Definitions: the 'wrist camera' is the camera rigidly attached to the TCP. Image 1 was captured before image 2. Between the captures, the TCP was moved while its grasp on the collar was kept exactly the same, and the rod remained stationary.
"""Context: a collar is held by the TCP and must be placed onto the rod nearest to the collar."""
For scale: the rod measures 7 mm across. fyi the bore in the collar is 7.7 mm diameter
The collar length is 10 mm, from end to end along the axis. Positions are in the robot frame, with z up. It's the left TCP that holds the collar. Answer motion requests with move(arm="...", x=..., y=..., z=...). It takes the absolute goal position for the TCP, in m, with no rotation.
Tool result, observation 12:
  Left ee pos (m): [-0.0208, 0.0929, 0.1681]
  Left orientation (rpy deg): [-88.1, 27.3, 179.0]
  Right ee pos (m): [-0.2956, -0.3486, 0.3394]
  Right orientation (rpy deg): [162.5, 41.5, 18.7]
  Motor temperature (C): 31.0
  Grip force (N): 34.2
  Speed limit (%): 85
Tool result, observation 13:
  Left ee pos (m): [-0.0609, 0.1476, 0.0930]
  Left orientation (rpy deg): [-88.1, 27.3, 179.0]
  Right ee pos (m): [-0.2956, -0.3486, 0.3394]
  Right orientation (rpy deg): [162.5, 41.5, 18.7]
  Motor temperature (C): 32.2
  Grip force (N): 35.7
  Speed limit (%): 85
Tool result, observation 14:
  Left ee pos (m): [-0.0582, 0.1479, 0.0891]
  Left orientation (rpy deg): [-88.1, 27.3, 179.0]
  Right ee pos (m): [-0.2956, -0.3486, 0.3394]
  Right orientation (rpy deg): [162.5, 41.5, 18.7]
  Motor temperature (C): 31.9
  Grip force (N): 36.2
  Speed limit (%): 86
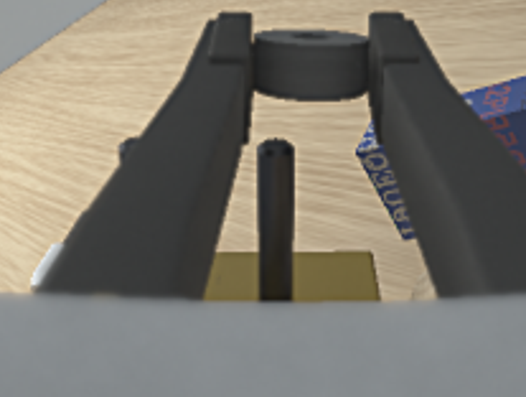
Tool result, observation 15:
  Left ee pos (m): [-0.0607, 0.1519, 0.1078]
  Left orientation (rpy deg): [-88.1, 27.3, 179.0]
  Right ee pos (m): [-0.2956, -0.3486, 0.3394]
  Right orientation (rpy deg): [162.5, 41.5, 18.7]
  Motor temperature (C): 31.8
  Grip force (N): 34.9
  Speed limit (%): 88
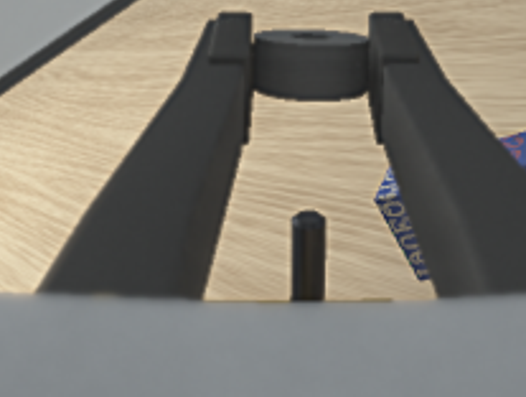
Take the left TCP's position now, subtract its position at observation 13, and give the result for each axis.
[0.0002, 0.0043, 0.0148]
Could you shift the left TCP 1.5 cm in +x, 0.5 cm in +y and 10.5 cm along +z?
move(arm="left", x=-0.0457, y=0.1569, z=0.2128)
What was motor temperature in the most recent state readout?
31.8 C
